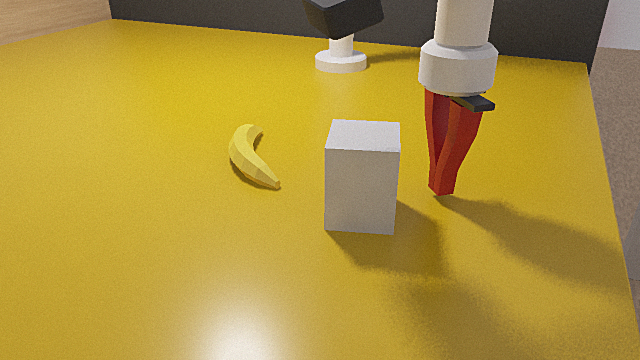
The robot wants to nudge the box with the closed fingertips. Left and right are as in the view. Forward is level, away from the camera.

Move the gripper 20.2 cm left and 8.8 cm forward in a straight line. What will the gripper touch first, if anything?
The box
